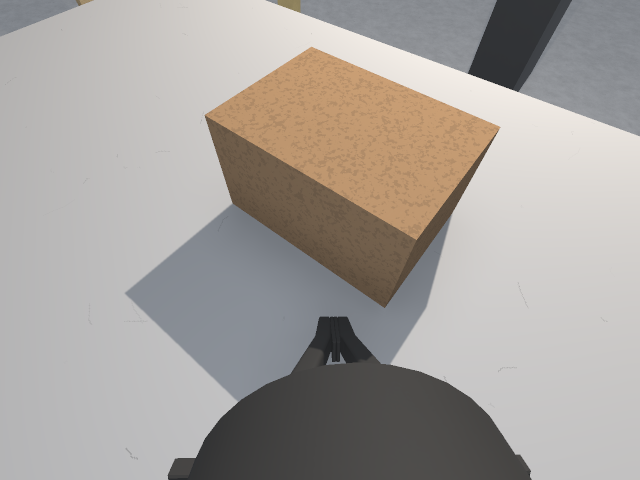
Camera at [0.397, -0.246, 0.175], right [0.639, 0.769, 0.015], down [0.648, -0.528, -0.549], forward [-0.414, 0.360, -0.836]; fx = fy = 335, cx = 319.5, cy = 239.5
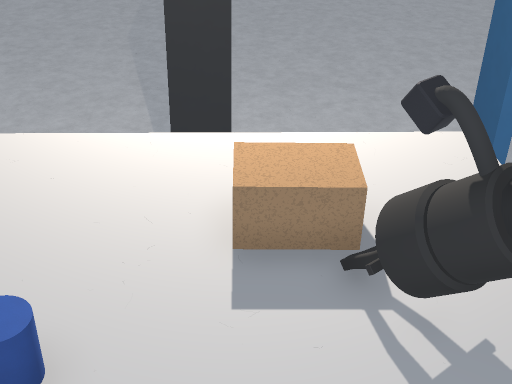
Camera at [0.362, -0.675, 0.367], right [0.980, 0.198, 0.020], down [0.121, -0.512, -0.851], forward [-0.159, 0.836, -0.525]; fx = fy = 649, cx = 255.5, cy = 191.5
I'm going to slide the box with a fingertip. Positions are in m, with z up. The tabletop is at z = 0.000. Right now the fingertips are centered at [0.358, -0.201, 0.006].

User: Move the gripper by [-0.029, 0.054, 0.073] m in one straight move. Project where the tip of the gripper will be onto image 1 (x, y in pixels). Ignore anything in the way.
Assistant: [392, 140]

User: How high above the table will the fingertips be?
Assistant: 0.079 m

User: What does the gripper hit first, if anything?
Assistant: The box

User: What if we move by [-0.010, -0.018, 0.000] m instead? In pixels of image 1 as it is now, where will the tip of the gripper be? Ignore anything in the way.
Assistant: [294, 331]

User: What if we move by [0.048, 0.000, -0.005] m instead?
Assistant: [399, 406]

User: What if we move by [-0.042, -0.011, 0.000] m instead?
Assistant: [269, 281]
